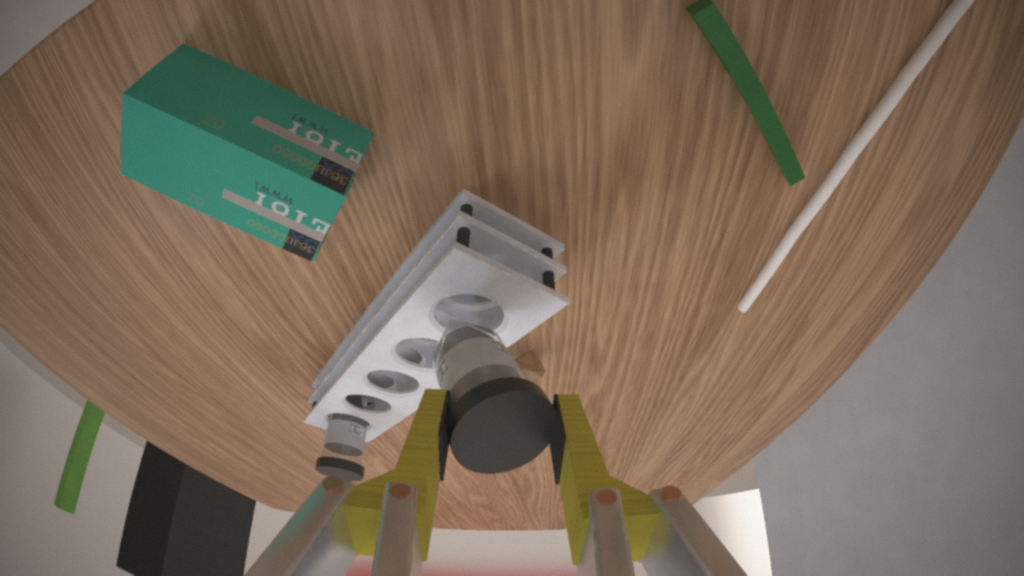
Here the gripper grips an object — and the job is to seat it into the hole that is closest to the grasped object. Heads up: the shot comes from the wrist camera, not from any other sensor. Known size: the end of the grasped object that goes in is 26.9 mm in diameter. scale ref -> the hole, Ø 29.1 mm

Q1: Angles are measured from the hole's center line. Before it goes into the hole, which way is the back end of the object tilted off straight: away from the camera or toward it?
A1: The back end is tilted 28° toward the camera.
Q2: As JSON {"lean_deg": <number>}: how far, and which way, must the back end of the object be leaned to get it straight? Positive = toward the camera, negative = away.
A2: {"lean_deg": -28}
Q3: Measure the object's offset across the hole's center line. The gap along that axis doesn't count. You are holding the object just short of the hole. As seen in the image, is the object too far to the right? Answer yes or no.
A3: No
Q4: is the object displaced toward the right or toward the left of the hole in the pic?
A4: toward the left
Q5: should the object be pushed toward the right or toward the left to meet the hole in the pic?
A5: toward the right
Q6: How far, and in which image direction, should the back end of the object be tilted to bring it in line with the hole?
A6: 16° to the left
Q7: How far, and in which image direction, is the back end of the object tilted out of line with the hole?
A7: 16° to the right
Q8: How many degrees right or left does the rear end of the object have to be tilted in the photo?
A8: 16° left.
